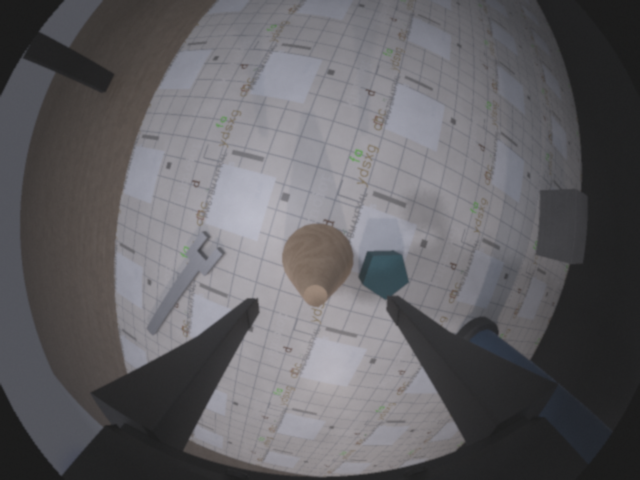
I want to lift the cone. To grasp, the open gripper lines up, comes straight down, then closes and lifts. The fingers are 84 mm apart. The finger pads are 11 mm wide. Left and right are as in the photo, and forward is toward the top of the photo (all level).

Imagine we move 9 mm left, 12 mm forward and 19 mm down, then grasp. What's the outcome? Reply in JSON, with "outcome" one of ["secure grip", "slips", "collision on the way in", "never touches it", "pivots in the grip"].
{"outcome": "secure grip"}

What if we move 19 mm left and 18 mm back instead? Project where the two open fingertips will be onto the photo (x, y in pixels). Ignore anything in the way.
(236, 326) and (357, 328)

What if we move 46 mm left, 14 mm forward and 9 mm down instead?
(203, 277) and (316, 279)

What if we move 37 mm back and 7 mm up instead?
(262, 355) and (383, 353)

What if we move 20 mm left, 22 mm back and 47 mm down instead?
(253, 305) and (347, 305)
